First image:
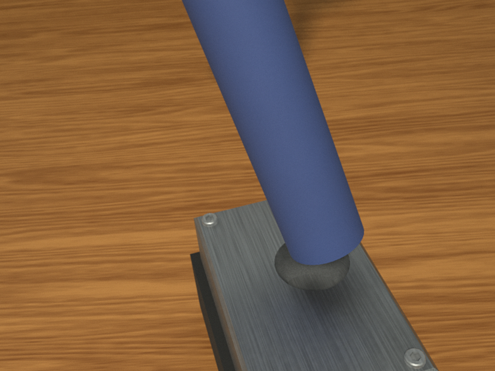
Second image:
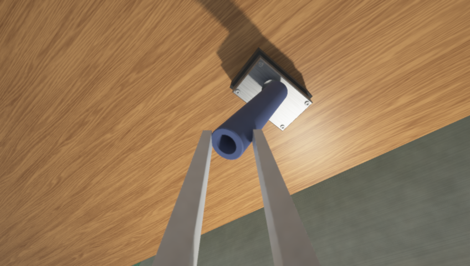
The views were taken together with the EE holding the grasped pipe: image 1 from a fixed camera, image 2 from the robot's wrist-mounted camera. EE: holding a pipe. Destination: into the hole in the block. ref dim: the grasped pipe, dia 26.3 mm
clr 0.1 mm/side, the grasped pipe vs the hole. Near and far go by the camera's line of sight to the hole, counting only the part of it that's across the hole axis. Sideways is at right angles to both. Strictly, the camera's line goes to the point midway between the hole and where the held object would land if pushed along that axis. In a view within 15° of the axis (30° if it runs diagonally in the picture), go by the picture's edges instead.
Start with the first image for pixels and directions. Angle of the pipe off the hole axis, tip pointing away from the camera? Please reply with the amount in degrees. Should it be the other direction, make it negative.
-11
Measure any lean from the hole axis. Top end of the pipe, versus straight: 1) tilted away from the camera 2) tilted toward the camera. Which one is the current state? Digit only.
1
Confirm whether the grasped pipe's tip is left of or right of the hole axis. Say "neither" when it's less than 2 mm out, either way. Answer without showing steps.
right
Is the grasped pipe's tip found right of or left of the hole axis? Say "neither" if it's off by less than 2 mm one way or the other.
right
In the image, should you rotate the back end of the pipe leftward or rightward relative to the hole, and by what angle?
Rightward, 18°
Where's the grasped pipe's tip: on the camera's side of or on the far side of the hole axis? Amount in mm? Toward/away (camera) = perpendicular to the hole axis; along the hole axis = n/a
camera's side, 1.1 mm
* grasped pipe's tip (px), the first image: (326, 239)
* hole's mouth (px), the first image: (311, 261)
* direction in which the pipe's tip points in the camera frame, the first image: [0.36, 0.83, 0.43]
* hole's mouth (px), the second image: (272, 89)
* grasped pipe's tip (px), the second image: (276, 91)
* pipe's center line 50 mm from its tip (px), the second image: (263, 105)
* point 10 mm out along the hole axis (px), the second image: (272, 92)
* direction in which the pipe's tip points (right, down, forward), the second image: [0.45, -0.42, 0.79]
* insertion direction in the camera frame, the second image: [0.09, -0.47, 0.88]
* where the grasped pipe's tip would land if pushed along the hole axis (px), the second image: (275, 88)
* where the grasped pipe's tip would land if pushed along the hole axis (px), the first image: (325, 264)
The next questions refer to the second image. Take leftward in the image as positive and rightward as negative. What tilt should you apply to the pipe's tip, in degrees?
20°
